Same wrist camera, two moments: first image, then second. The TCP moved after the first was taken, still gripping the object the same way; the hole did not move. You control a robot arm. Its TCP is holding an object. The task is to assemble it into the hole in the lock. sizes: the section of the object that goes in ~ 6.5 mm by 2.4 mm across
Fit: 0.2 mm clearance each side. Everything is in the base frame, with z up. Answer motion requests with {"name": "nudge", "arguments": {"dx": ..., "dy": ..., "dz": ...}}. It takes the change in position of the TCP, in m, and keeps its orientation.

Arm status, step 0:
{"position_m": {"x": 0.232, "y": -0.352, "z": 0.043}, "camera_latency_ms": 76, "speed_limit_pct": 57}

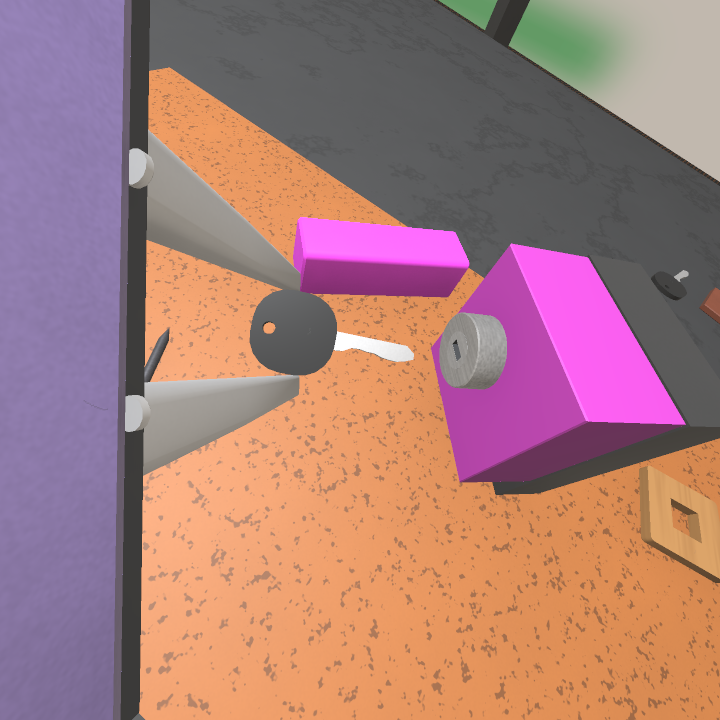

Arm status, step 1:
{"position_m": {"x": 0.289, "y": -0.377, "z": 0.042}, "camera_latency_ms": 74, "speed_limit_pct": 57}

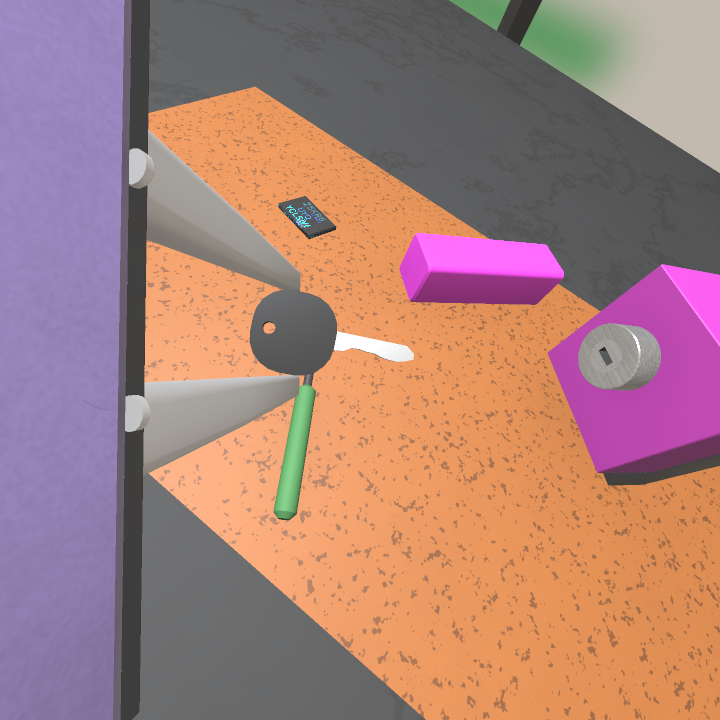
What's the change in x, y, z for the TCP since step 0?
{"x": 0.057, "y": -0.025, "z": -0.001}
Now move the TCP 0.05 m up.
{"name": "nudge", "arguments": {"dx": 0.000, "dy": 0.000, "dz": 0.050}}
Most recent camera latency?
74 ms
